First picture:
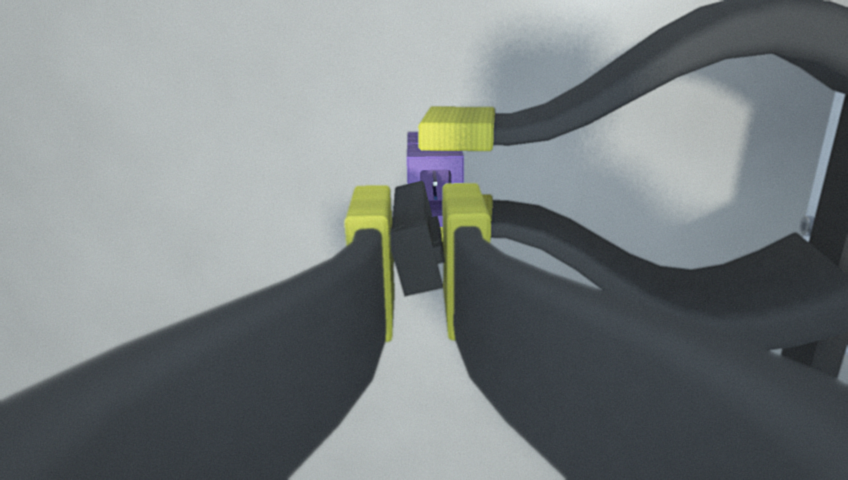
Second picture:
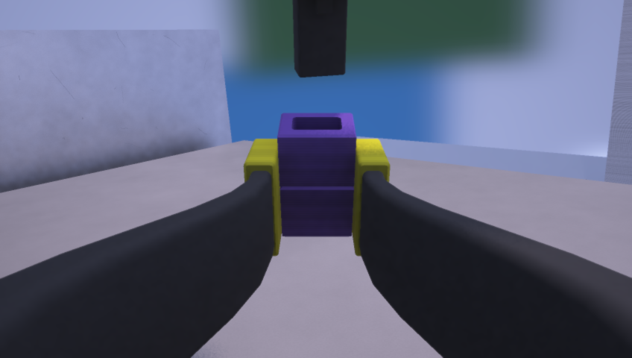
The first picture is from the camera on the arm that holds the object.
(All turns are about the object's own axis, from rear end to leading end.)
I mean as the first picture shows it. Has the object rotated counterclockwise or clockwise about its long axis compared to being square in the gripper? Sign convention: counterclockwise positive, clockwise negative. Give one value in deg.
12
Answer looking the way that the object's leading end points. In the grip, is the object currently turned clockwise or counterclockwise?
counterclockwise
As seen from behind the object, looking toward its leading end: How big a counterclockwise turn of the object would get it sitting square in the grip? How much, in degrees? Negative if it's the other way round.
-12
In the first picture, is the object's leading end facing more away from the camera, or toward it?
away
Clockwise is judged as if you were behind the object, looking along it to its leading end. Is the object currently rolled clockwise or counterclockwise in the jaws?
counterclockwise
